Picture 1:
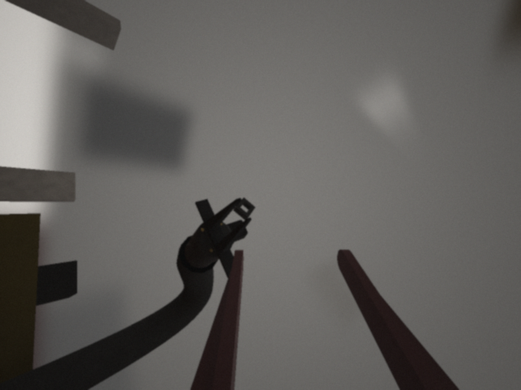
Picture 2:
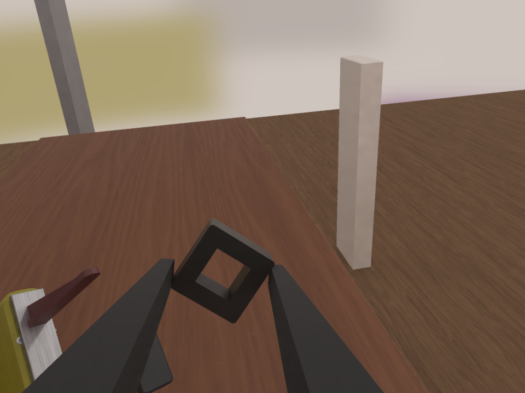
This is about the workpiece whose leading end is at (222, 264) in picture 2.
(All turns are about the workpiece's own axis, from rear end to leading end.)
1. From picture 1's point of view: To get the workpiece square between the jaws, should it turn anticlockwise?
no

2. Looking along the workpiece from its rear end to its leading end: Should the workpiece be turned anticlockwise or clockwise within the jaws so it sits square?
anticlockwise
